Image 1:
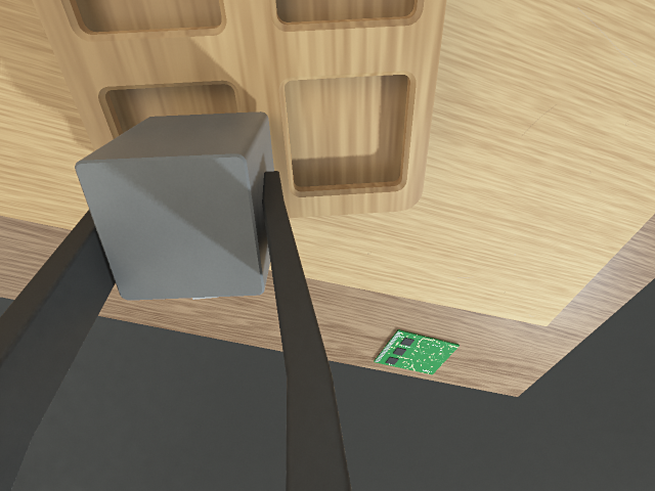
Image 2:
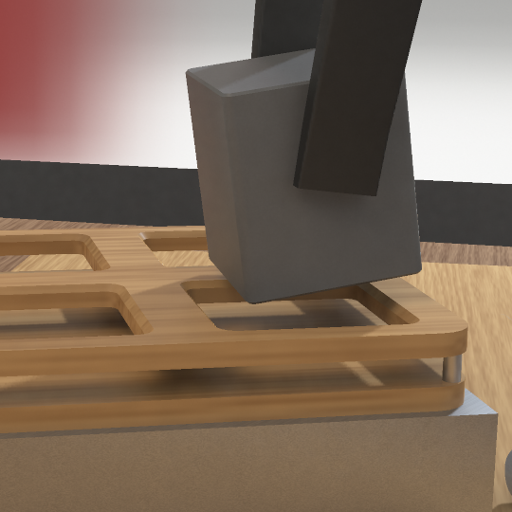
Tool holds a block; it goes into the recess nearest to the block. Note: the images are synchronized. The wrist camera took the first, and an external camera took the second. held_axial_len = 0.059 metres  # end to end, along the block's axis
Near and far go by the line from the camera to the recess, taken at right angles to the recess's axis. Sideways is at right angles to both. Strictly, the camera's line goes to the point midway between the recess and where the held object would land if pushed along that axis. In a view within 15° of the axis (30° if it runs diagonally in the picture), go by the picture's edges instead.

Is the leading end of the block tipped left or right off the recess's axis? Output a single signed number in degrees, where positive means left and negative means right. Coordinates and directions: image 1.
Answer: -6
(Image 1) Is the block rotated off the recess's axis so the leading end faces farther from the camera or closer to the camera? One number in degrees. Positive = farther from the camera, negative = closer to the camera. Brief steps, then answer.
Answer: Leading end at [217, 172]
50 mm back along its center line: [185, 222]
If it were straight, that would be at [195, 240]
The difference has a component of 12.5 px closer to the camera
At about 2.26 px/mm, that's 12.5 / 2.26 = 5.5 mm
Its rear end leans asin(5.5 / 50) = 6° that way, so its leading end points farther from the camera
Answer: +6
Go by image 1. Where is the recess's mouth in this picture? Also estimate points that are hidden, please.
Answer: [183, 149]
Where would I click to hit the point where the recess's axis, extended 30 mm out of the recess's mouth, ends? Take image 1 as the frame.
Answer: [166, 183]
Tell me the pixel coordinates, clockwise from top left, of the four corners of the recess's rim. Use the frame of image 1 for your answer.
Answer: [100, 92], [232, 85], [252, 196], [141, 203]
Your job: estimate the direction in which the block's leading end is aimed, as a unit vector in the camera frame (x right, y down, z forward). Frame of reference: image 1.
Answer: [-0.01, -0.50, 0.87]
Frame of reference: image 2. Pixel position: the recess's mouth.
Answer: [294, 301]
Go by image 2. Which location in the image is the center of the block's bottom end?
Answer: [311, 265]
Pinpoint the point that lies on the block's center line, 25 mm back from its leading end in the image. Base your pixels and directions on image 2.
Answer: [302, 183]
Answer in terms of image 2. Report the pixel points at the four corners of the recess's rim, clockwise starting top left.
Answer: [184, 282], [354, 276], [416, 321], [224, 329]
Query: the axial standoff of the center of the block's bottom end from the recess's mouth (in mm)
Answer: 6.9
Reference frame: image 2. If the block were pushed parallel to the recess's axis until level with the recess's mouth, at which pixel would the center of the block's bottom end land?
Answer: [310, 288]
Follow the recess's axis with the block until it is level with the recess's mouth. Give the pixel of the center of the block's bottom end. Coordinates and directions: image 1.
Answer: [219, 165]
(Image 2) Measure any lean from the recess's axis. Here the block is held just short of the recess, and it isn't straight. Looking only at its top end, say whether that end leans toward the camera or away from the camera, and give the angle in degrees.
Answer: Toward the camera, 5°
